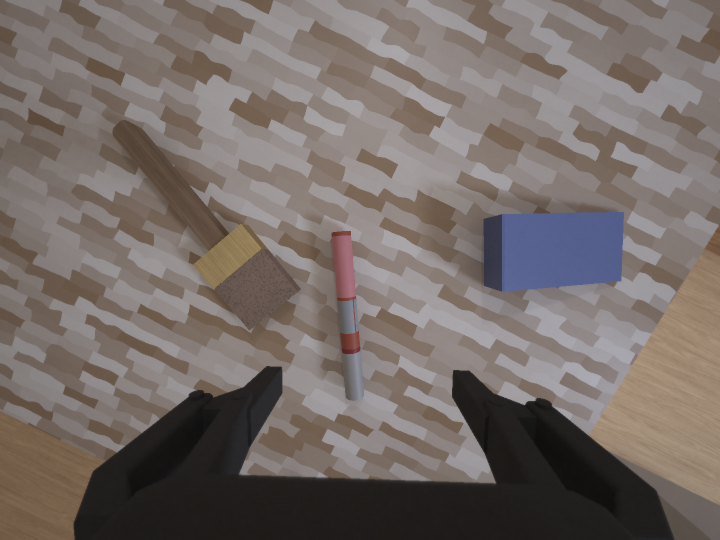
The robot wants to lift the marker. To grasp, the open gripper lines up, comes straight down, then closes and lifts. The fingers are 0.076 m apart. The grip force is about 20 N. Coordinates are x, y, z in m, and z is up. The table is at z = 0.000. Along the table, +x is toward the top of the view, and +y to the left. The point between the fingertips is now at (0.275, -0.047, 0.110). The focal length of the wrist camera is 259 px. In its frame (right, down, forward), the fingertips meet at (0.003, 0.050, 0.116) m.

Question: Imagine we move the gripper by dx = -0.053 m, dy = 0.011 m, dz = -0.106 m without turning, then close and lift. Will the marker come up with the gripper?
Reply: Yes.

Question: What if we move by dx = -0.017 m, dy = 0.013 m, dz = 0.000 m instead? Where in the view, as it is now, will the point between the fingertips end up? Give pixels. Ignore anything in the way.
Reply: (337, 418)

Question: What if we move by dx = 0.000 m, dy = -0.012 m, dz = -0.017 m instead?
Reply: (389, 365)

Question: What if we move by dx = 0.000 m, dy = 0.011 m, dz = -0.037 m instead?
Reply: (348, 349)

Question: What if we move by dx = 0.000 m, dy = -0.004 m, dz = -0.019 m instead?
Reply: (374, 363)

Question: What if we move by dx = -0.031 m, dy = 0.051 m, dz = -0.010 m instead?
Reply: (264, 429)

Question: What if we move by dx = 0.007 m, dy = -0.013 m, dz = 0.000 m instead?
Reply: (396, 367)

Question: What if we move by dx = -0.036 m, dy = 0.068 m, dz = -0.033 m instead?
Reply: (251, 410)

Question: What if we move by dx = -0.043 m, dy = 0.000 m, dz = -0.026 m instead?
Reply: (366, 431)
